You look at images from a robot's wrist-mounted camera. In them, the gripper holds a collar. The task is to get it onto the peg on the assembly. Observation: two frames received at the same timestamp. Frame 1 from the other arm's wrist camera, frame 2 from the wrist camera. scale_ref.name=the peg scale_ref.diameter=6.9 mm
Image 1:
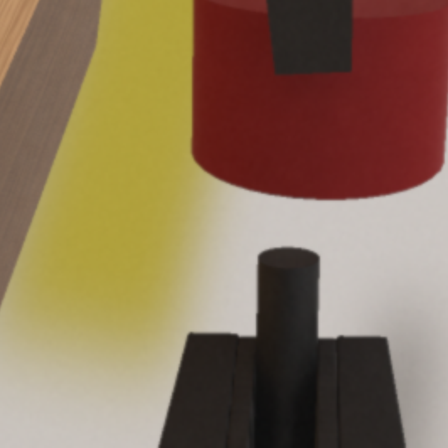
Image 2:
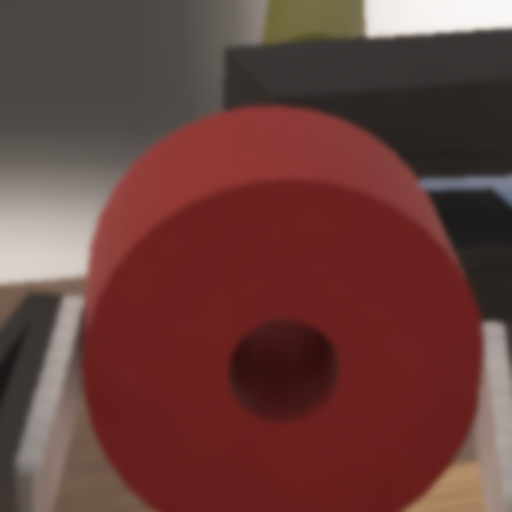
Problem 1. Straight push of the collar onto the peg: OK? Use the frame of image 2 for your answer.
Not yet. Swing the collar's back end 6 deg left, pivoting on its leading end. Shift the collar 3.3 mm right and 3.0 mm to the far side. Then slide it straight on.
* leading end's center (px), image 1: (317, 153)
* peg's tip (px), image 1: (288, 257)
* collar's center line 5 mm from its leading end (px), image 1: (319, 110)
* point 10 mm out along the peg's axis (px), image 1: (290, 169)
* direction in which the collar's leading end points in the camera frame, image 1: [-0.04, 0.97, 0.23]
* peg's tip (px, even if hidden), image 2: (308, 267)
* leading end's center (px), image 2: (266, 279)
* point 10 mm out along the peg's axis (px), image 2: (306, 311)
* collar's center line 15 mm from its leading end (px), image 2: (280, 352)
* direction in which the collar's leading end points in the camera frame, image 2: [-0.03, -0.34, 0.94]
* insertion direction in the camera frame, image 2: [0.07, -0.35, 0.93]
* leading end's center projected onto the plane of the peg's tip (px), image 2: (270, 232)
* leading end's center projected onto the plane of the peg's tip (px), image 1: (315, 247)
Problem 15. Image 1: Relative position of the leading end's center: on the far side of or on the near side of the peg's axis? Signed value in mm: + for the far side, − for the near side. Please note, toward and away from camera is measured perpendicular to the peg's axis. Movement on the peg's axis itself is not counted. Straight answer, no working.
+3.3
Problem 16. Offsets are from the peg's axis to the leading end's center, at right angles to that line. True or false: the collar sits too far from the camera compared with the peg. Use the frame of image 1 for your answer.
True
